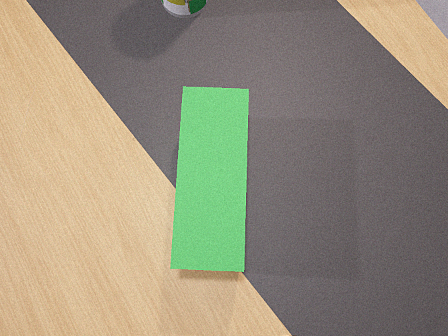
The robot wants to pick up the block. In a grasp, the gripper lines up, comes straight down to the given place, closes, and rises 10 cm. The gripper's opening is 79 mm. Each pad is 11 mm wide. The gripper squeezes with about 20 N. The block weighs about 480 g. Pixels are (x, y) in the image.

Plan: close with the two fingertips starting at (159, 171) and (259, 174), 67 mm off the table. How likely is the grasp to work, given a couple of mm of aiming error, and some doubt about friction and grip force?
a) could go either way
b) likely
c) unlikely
a
